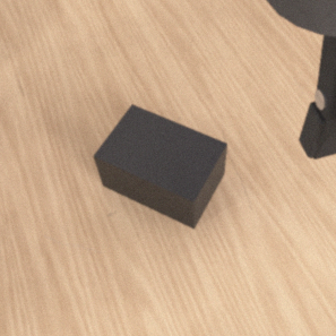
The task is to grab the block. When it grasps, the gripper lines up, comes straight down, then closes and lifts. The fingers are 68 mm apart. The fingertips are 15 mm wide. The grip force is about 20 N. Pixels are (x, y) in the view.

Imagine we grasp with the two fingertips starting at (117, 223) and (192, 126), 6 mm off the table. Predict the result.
It's held firmly, and lifts cleanly.
